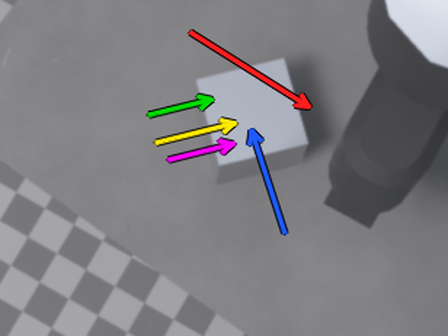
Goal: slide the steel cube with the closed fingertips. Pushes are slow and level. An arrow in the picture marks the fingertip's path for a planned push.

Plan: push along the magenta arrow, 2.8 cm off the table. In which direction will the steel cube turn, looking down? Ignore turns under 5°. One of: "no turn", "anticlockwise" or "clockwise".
anticlockwise
